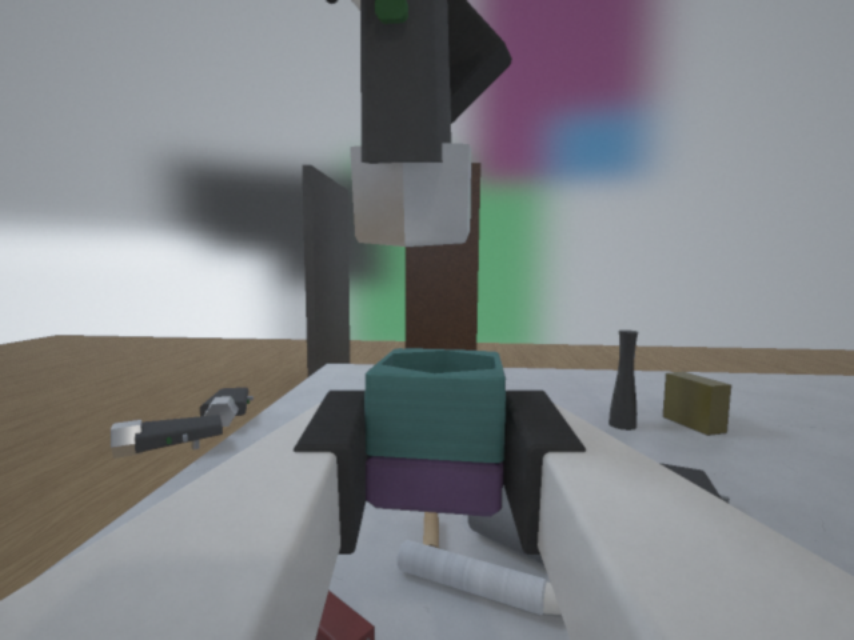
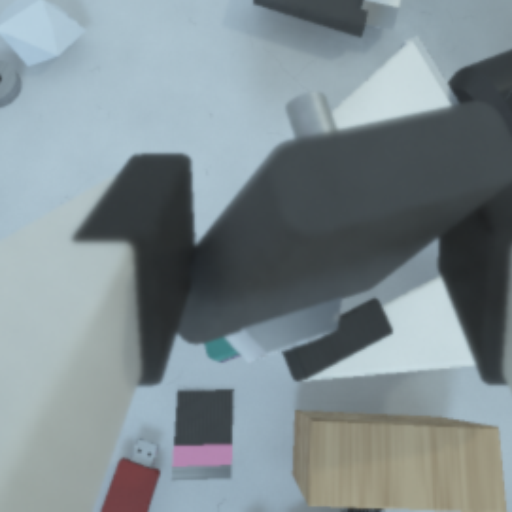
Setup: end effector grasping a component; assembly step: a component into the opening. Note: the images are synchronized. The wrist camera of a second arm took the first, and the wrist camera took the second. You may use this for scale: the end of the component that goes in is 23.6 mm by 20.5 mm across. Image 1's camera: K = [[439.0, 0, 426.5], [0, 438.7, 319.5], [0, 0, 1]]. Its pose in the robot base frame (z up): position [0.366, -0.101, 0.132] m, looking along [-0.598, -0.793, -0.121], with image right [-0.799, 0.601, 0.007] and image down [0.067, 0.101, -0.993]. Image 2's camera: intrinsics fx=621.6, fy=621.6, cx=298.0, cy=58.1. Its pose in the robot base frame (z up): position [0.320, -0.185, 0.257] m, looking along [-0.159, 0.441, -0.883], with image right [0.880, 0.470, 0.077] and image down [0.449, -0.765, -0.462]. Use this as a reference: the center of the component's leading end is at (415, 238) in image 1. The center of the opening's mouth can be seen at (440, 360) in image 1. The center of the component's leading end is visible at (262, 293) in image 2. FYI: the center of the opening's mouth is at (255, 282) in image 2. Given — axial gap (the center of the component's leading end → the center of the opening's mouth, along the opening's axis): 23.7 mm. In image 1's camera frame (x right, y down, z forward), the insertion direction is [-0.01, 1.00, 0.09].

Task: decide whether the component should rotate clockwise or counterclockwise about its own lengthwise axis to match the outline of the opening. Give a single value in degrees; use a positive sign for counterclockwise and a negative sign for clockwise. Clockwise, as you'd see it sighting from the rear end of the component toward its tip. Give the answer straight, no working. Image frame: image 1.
+1
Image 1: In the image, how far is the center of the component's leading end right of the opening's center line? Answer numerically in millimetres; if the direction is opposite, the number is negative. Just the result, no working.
-5.2
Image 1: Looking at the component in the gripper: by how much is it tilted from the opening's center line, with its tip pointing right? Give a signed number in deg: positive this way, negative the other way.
+1
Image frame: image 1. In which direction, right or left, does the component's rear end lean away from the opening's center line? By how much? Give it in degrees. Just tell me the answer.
1° left
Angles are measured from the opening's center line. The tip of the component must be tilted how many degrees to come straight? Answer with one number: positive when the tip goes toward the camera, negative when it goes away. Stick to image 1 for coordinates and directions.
+12°
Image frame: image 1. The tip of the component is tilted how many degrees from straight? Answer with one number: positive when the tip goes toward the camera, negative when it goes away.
-12°
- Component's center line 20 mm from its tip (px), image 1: (413, 126)
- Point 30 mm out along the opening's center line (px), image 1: (442, 205)
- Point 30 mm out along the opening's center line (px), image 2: (253, 259)
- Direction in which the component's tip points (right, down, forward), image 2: [-0.24, 0.50, 0.83]
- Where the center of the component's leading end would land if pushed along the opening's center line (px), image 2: (262, 306)
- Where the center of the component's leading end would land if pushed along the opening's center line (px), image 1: (414, 359)
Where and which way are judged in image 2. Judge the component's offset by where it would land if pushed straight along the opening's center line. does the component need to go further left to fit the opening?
yes
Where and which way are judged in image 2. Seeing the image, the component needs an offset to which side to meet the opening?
The left
